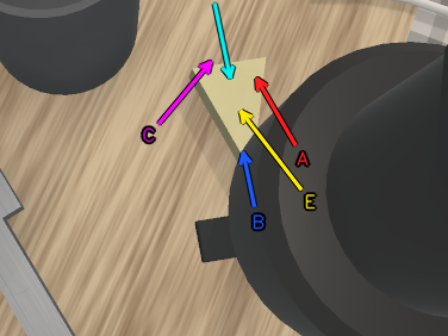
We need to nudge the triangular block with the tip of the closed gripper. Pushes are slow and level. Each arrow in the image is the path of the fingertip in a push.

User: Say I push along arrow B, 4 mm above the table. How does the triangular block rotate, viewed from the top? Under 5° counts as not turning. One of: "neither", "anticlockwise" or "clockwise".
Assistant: neither
